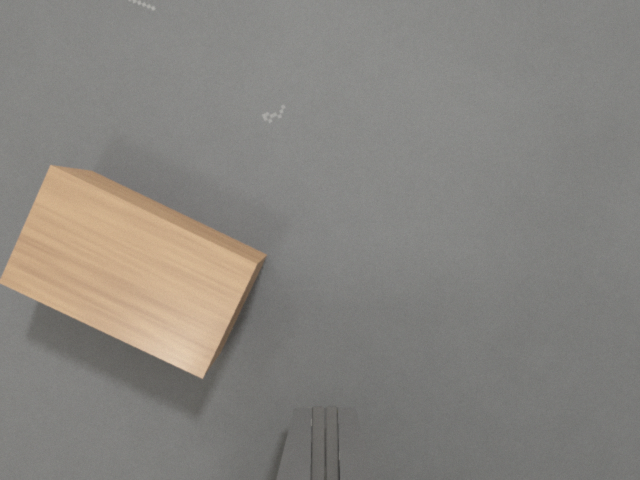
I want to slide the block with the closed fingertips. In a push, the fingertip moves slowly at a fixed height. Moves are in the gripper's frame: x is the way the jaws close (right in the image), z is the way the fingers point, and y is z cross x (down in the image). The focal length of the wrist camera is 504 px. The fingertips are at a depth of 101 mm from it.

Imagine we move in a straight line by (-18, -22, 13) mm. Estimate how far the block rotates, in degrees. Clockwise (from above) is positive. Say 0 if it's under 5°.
-10

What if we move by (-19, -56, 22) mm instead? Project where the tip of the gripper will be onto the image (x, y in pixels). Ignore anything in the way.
(216, 106)

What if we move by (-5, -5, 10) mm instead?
(302, 361)

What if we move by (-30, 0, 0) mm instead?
(172, 417)
